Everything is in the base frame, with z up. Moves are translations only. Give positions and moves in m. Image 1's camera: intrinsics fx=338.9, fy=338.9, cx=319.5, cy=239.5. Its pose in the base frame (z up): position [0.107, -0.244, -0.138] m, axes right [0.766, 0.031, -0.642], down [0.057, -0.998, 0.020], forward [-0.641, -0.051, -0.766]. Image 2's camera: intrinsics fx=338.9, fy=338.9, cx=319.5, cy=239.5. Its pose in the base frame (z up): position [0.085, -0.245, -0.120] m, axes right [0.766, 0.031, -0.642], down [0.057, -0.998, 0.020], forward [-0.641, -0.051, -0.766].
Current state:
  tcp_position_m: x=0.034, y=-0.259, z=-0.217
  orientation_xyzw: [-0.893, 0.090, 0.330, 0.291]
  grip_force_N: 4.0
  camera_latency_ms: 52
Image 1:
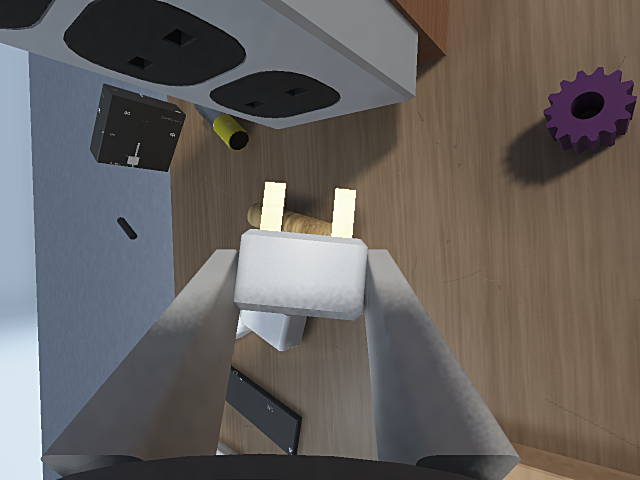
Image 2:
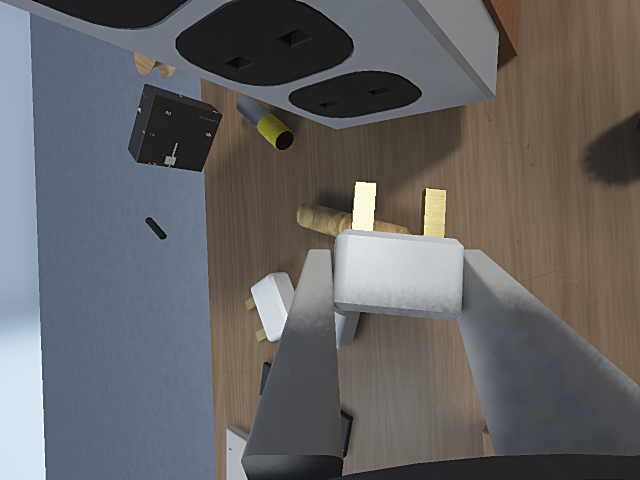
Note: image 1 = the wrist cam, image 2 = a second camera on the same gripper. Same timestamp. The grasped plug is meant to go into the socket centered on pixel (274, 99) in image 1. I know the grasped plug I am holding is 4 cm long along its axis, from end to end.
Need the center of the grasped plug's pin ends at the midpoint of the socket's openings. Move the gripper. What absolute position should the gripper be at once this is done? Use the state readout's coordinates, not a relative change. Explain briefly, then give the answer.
Now at x=0.034, y=-0.259, z=-0.217
Move by x=-0.021, y=0.033, z=-0.003
x: 0.034 - 0.021 = 0.013
y: -0.259 + 0.033 = -0.226
z: -0.217 - 0.003 = -0.220
Answer: x=0.013, y=-0.226, z=-0.220

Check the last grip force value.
4.0 N

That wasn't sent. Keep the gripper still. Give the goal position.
x=0.034, y=-0.259, z=-0.217
